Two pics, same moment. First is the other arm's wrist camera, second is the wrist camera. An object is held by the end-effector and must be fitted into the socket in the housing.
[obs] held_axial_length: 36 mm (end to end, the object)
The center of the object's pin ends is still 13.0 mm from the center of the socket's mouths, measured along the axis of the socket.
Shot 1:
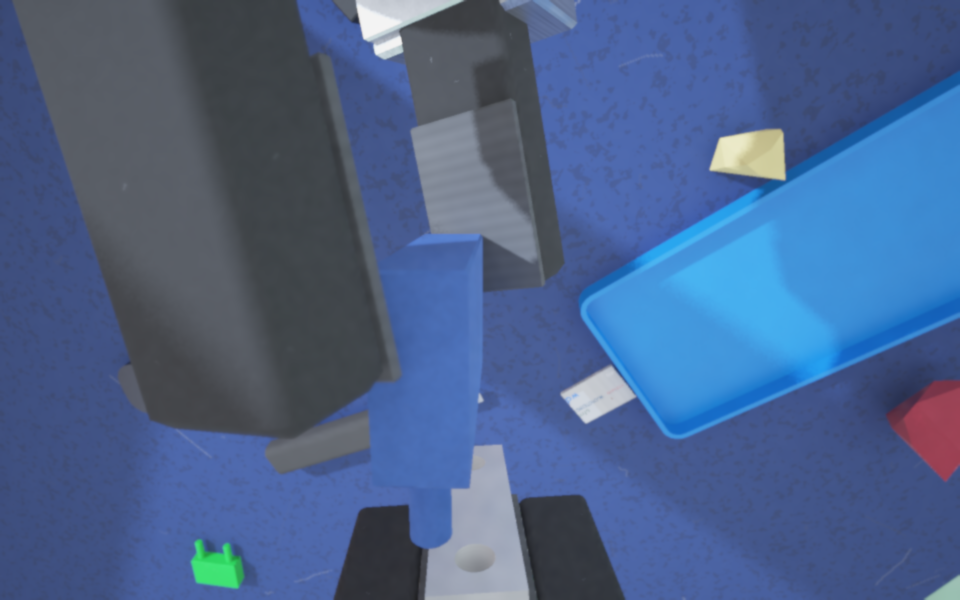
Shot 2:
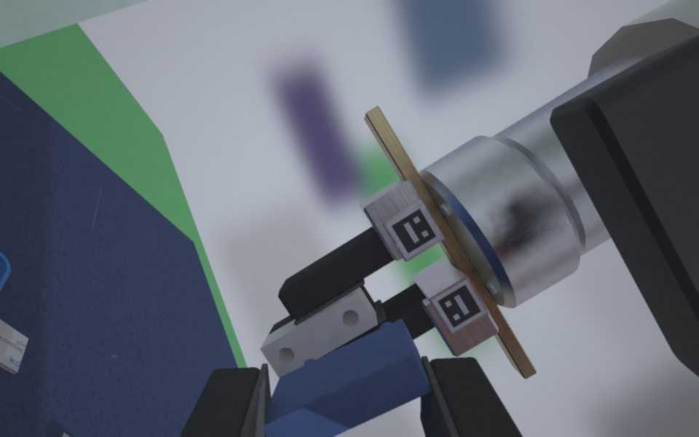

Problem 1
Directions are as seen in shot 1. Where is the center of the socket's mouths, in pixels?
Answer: (472, 502)
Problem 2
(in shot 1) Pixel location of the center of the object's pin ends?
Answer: (443, 474)
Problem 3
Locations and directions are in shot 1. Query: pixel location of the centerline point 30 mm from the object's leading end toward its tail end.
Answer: (440, 288)
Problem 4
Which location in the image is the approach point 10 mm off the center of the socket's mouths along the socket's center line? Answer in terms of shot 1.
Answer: (469, 453)
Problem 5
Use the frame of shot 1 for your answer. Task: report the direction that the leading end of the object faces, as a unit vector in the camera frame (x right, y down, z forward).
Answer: [0.00, 0.98, 0.22]
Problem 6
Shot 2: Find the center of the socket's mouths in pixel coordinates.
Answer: (317, 337)
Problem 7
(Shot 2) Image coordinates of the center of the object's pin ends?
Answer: (349, 347)
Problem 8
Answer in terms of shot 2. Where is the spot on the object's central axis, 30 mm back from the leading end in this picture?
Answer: (346, 395)
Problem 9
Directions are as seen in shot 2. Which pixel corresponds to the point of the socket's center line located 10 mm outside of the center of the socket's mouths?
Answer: (314, 349)
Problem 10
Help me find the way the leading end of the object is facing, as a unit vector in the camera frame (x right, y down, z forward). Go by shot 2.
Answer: [0.03, -0.07, 1.00]
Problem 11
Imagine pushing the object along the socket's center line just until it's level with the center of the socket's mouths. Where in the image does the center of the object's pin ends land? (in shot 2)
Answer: (350, 331)
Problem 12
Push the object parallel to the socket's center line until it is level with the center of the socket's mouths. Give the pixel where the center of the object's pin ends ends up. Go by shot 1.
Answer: (448, 547)
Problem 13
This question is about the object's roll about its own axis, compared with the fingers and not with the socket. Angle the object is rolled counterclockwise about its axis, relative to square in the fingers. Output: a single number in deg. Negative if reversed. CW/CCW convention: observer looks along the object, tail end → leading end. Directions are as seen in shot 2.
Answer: 25
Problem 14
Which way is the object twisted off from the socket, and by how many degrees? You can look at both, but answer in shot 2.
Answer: Clockwise, 5°
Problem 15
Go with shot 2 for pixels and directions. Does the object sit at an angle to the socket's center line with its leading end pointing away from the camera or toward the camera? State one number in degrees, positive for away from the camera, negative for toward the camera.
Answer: 3
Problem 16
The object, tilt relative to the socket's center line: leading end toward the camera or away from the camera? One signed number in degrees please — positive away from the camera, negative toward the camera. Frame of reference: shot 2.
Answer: 3
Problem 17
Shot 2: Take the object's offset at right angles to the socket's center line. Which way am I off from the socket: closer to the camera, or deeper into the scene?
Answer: Closer to the camera.
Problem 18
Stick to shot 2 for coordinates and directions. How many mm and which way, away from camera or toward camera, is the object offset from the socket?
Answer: 4.6 mm toward the camera.
